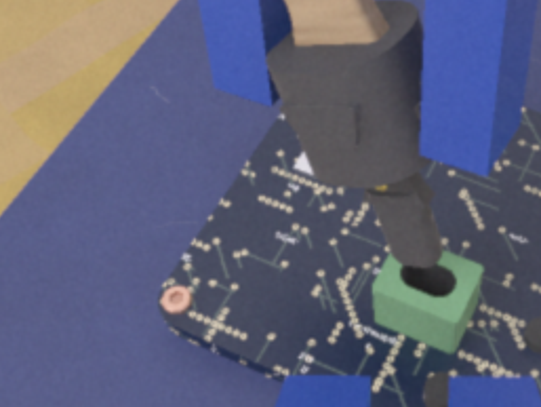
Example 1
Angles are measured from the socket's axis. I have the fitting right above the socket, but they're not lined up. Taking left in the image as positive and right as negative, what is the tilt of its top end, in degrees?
17°
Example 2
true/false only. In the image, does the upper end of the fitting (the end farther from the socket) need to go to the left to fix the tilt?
false
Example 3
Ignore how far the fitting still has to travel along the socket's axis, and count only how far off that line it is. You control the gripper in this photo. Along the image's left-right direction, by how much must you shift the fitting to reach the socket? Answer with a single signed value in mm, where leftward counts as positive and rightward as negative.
-2.0 mm
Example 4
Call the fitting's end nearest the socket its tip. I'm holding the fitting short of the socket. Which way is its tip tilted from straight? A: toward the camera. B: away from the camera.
A
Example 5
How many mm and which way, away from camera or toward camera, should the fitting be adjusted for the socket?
0.9 mm away from the camera.
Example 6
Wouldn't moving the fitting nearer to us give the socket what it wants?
No
